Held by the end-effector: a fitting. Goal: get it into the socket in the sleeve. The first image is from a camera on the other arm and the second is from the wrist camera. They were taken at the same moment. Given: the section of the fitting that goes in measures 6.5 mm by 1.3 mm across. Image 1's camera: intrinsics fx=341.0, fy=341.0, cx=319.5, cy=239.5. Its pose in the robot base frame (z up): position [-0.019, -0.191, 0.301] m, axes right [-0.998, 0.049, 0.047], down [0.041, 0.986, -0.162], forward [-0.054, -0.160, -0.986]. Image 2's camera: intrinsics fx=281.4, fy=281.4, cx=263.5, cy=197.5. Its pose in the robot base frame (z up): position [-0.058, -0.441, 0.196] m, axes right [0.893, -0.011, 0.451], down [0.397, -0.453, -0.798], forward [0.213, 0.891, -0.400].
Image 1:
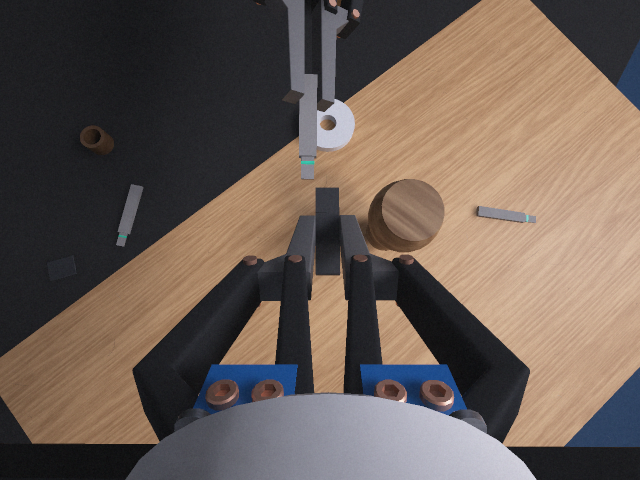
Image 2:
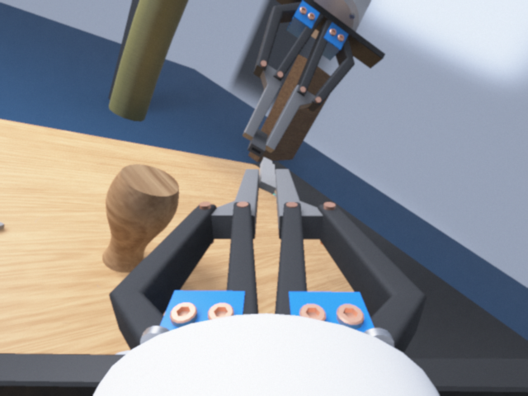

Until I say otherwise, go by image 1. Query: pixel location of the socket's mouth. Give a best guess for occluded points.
(327, 189)

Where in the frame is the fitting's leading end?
(307, 179)

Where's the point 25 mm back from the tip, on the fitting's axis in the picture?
(307, 131)

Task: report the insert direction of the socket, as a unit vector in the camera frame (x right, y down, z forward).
[0.00, 0.97, -0.22]

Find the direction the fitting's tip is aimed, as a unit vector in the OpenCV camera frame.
[0.00, 0.99, -0.12]

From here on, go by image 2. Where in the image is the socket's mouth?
(256, 150)

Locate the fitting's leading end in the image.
(267, 159)

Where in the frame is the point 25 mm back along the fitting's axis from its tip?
(267, 170)

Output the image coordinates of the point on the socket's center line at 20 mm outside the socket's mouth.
(253, 160)

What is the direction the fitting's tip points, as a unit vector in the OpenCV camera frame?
[0.02, -0.40, 0.92]

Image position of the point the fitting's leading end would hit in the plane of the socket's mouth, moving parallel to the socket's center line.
(267, 156)

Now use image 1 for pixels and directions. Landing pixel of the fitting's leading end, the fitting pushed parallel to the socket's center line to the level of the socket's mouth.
(307, 189)

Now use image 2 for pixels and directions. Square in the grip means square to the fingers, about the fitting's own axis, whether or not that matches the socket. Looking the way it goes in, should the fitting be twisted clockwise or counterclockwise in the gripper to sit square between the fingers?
It should be twisted counterclockwise in the gripper.

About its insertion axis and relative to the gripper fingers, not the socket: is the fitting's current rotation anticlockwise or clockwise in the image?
clockwise

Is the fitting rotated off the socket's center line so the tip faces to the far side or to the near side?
Far side

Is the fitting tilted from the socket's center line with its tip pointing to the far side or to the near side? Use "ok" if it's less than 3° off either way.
Far side

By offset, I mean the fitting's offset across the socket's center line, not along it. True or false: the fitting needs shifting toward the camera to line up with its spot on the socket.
True

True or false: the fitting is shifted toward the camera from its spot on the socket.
False

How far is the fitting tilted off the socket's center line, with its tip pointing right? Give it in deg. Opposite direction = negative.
-2

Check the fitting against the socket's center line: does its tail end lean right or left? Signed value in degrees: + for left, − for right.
-2

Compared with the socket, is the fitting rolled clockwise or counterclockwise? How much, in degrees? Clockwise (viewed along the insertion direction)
Can't tell exactly from this view: somewhere between 1° counterclockwise and 29° counterclockwise. A closer look or another angle would help.

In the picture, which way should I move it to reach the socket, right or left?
left
